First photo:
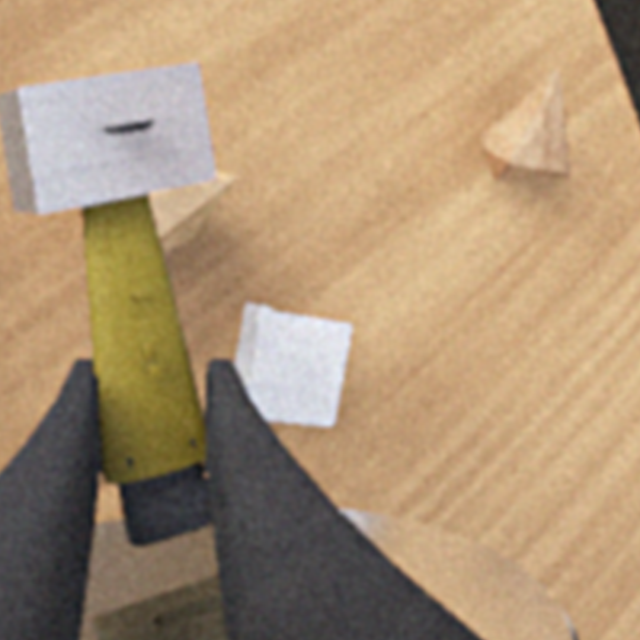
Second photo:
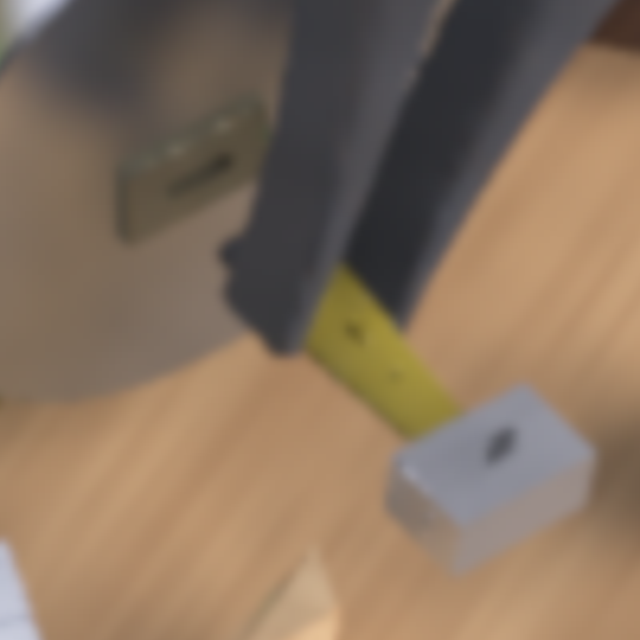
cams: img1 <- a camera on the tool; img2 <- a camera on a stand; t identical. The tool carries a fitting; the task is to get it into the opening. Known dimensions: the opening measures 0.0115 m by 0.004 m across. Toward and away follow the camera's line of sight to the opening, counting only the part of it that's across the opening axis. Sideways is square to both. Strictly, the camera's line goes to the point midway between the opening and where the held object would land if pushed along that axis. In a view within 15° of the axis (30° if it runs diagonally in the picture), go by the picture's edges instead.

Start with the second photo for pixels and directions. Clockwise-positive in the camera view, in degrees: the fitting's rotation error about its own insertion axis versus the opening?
4°

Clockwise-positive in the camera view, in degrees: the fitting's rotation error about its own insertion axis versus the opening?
4°

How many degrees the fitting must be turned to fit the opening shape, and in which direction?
4° counterclockwise

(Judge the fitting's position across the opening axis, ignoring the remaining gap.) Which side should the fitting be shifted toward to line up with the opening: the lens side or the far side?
the lens side

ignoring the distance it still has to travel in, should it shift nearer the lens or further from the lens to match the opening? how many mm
nearer the lens, 3 mm

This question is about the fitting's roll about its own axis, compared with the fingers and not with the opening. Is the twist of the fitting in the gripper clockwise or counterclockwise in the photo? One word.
counterclockwise

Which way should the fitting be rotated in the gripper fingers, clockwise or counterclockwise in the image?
Clockwise

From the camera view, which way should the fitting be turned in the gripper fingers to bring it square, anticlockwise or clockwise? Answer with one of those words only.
clockwise
